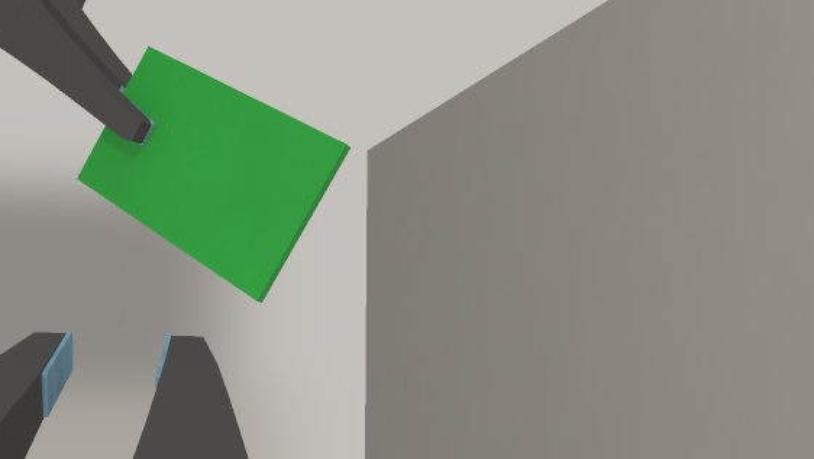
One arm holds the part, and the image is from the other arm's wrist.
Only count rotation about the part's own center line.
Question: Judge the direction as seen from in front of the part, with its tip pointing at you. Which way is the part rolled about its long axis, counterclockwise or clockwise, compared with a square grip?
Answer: Clockwise
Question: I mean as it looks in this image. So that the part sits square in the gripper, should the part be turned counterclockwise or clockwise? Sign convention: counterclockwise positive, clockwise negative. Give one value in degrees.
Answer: 10
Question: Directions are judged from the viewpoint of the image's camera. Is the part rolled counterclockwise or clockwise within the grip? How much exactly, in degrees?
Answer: Clockwise, 10°
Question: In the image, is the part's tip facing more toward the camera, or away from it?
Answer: Toward
